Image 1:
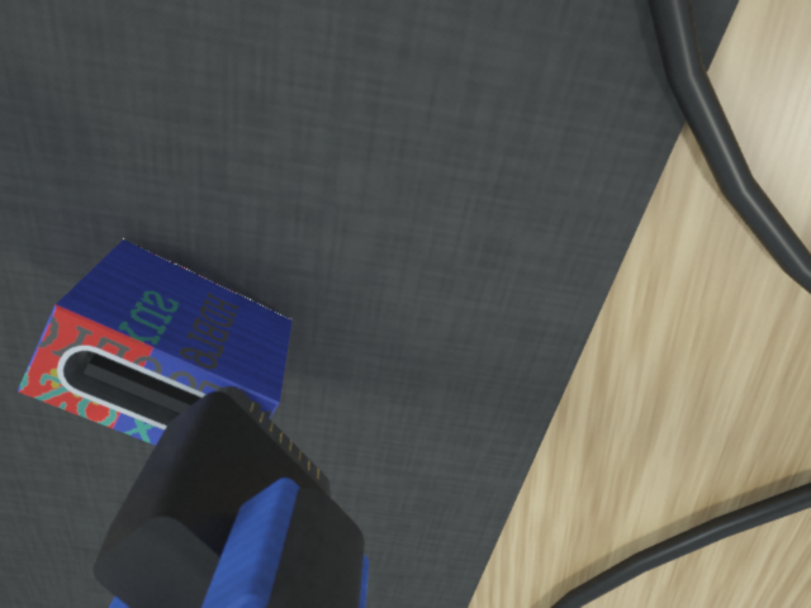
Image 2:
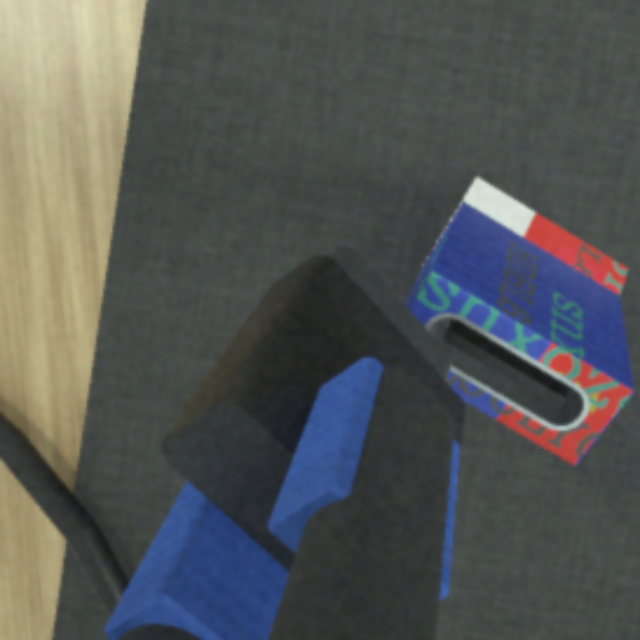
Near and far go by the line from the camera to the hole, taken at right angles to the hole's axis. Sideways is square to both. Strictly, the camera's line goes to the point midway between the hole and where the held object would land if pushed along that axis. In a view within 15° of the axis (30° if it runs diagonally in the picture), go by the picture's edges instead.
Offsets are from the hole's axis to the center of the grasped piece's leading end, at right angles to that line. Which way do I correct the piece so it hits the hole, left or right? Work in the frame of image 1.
left

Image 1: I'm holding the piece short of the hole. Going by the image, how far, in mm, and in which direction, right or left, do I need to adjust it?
22.8 mm, left

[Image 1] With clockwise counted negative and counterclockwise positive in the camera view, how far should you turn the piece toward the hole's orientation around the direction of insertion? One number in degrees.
+22°

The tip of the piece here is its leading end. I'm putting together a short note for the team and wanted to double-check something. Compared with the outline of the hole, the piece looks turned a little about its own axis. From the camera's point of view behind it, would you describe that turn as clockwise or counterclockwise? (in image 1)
Clockwise

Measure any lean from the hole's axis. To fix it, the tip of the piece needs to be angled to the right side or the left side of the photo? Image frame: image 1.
It needs to be angled to the left side.

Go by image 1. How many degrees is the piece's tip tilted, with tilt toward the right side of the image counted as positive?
3°

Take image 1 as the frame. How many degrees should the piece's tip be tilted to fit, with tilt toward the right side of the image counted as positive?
-3°

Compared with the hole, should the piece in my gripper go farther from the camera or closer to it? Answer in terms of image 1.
It should go closer to the camera.

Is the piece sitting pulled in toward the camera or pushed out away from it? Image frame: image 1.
Pushed out away from the camera, 3.0 mm.

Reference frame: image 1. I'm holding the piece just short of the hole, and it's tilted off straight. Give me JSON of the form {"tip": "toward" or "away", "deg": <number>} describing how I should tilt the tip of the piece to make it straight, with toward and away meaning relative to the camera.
{"tip": "toward", "deg": 4}
